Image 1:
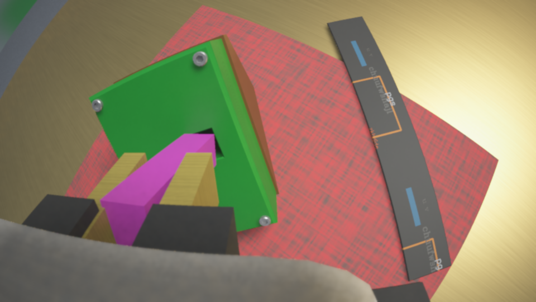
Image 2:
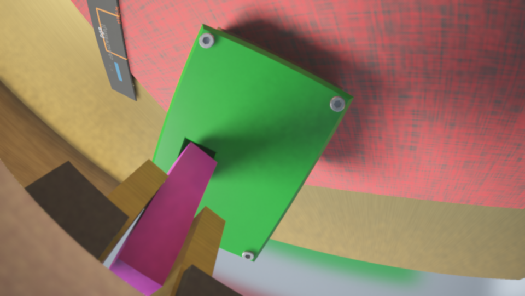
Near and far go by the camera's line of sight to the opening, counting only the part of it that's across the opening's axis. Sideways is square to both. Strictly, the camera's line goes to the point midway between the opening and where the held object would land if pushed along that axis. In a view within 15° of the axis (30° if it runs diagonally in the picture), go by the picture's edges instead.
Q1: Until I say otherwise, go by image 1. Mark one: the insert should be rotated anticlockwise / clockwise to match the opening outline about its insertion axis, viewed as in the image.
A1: anticlockwise
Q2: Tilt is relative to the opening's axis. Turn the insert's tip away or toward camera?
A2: toward
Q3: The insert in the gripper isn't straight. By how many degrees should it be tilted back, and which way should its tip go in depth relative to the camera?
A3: 3°, tip toward the camera
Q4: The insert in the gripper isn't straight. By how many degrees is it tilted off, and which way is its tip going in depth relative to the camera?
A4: 3°, tip away from the camera
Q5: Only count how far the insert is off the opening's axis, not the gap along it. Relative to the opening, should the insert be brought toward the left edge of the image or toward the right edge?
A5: It should be brought toward the right edge.
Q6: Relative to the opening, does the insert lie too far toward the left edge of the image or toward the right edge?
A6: It lies too far toward the left edge.
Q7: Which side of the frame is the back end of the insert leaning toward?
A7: Left
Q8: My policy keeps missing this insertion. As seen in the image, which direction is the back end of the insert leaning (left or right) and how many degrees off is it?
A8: Left, 8 degrees
